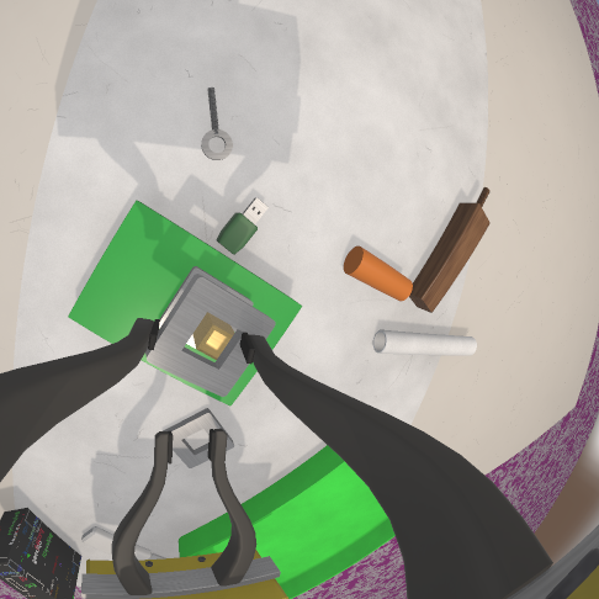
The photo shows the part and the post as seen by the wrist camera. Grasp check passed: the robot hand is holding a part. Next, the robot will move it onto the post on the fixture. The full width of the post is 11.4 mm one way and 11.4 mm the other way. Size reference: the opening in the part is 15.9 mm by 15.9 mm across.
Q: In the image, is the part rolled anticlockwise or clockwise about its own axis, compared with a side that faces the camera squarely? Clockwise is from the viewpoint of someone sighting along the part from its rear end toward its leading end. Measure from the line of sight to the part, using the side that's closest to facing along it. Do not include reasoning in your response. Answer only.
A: Anticlockwise
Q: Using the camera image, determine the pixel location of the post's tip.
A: x=217, y=345
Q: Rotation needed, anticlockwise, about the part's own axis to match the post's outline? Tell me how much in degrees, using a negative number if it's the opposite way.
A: 0
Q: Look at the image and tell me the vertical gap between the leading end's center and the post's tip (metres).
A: 0.003
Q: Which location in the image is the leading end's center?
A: x=209, y=335
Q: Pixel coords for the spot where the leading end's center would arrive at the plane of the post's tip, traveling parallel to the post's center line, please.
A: x=208, y=332
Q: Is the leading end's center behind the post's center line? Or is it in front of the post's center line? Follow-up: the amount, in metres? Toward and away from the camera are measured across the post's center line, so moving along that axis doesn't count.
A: 0.006 m in front
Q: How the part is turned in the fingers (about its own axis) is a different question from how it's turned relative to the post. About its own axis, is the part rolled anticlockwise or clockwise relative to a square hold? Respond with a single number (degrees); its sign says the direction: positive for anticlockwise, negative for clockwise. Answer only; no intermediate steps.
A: -24
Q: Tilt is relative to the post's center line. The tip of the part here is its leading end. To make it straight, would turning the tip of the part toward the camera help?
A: No
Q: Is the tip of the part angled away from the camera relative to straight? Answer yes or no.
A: no
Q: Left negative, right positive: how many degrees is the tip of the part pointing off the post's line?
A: -6°
